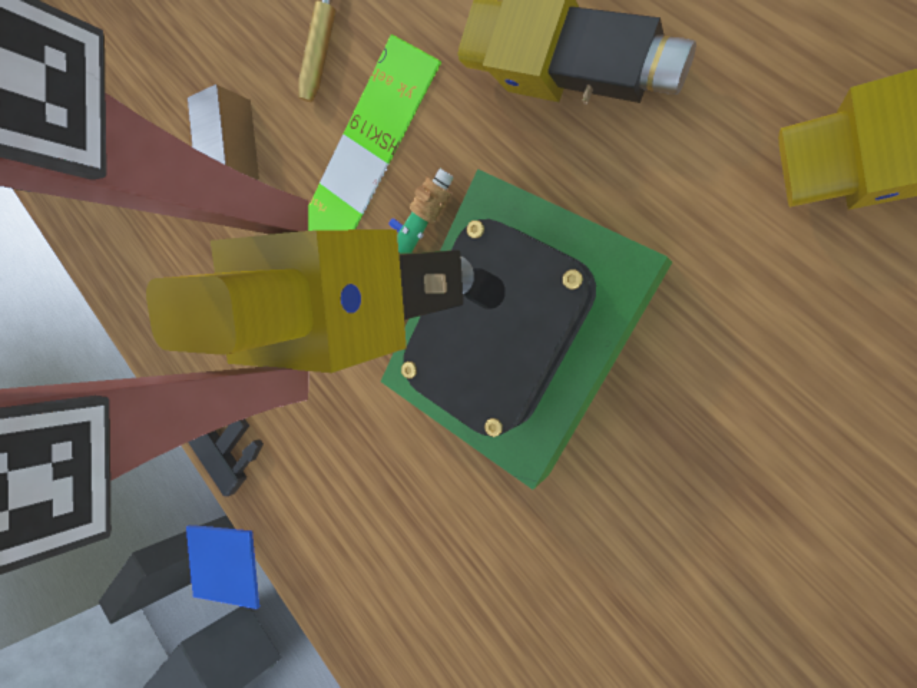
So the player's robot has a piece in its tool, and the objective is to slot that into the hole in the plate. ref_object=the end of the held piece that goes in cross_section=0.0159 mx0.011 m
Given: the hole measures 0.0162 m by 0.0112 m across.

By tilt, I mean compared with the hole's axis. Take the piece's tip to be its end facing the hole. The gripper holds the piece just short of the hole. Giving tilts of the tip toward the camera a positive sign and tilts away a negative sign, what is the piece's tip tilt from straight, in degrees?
+3.3°
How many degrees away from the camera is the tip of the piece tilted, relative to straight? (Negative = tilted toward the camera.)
-3.3°
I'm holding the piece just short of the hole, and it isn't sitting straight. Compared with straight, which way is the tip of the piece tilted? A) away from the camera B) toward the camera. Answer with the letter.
B
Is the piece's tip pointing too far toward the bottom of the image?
No
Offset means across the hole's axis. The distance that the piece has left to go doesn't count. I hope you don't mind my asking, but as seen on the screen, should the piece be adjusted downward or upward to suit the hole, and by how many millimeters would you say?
Downward, 2.6 mm
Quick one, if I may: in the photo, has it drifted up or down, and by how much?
Up, 2.6 mm
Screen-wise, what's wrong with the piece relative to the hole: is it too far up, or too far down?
It's too far up on the screen.
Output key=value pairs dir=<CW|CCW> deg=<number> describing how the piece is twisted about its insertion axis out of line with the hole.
dir=CCW deg=27.9
